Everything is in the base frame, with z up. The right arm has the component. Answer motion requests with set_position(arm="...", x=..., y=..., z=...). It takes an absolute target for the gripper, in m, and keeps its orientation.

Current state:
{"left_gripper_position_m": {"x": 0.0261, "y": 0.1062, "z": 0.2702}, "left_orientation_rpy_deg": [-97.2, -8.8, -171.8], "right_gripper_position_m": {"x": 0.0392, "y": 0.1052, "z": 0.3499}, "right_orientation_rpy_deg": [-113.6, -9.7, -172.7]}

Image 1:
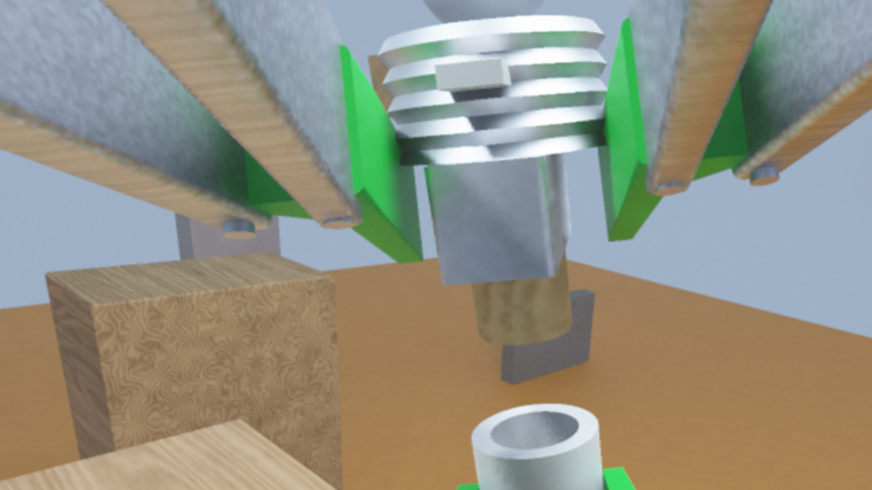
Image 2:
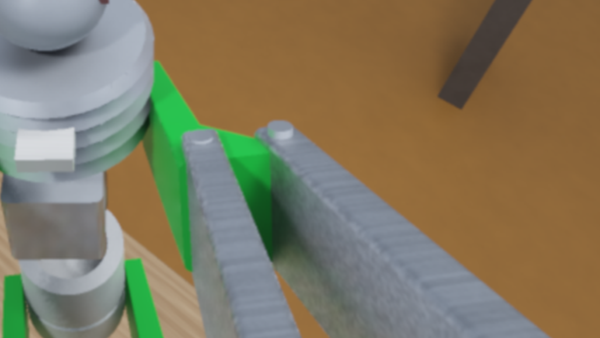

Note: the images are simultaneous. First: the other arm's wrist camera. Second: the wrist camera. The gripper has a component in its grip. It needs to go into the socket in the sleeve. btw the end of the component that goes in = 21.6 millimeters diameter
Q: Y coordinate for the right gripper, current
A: 0.1052 m

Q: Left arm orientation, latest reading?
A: [-97.2, -8.8, -171.8]

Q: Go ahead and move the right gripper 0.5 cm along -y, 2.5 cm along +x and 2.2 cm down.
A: set_position(arm="right", x=0.0642, y=0.1002, z=0.3279)
